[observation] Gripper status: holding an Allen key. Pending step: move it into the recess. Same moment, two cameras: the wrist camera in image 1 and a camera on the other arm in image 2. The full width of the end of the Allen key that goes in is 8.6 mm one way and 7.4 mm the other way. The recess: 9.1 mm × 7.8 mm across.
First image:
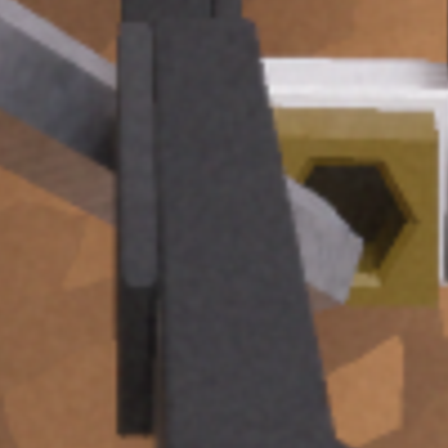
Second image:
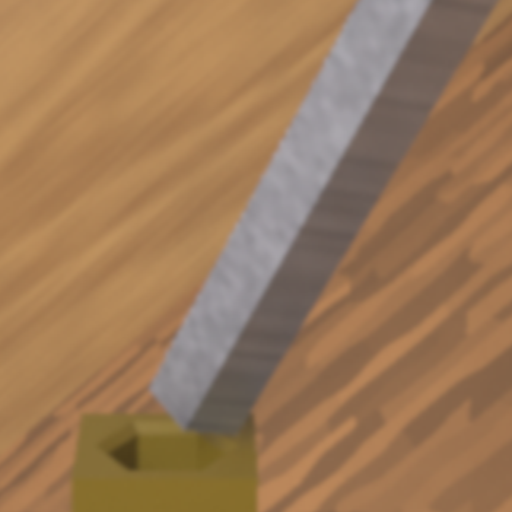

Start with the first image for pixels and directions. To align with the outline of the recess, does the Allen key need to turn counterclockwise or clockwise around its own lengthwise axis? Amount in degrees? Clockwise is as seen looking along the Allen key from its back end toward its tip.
17° clockwise

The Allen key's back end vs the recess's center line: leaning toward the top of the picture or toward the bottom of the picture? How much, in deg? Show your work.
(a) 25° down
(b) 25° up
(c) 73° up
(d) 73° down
Tip at (310,261)
30 mm back along its center line: (136,159)
If it were straight, that would be at (307,388)
The difference has a component of 205.5 px toward the top of the picture
At about 16.36 px/mm, that's 205.5 / 16.36 = 12.6 mm
Its back end leans asin(12.6 / 30) = 25° that way, so its tip points toward the bottom of the picture
Answer: b

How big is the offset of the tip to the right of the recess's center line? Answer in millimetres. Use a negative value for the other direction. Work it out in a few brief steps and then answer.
Tip at (310,261), recess at (344,222)
Gap along the axis ≈ 2.9 mm
Pushed straight in, it lands at (310,251)
Its miss has a component of 34.0 px left
Scale that way ≈ 13.88 px/mm
Offset = 34.0 / 13.88 = 2.4 mm
Answer: -2.4

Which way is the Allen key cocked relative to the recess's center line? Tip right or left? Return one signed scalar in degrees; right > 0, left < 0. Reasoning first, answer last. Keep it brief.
Tip at (310,261)
30 mm back along its center line: (136,159)
If it were straight, that would be at (307,388)
The difference has a component of 173.7 px left
At about 16.38 px/mm, that's 173.7 / 16.38 = 10.6 mm
Its back end leans asin(10.6 / 30) = 21° that way, so its tip points right
Answer: +21

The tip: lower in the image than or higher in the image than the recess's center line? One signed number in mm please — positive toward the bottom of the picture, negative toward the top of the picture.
+2.2

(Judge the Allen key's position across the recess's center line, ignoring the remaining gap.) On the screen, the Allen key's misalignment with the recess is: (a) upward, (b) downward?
(b) downward
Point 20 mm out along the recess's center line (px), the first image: (346,296)
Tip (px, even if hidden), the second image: (198,398)
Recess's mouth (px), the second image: (166,445)
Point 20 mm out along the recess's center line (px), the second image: (164,189)
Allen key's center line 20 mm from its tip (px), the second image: (301,218)
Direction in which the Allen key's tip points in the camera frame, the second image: [-0.36, 0.69, 0.63]
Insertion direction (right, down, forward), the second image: [0.00, 0.96, 0.28]
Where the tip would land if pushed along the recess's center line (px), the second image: (199,433)
